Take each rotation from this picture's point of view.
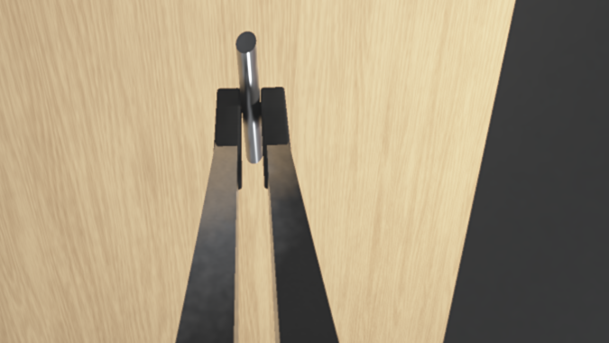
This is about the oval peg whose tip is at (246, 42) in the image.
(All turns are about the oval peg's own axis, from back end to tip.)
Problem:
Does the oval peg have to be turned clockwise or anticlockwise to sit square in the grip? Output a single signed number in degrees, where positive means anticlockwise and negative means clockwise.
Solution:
5
